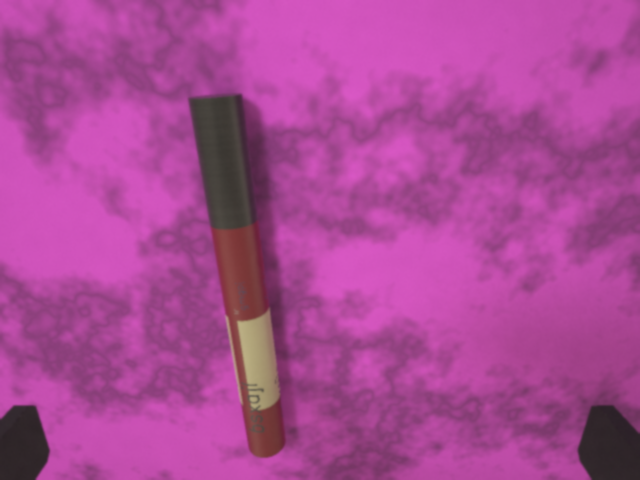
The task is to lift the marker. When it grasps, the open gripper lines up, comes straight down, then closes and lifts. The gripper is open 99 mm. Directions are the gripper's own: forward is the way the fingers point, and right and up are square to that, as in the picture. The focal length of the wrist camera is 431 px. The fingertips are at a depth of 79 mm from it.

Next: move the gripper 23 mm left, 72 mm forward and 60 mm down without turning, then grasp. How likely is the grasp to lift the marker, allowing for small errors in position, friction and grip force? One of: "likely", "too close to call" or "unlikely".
too close to call

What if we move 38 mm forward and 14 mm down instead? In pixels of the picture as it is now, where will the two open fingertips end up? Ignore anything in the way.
(136, 357) and (493, 358)
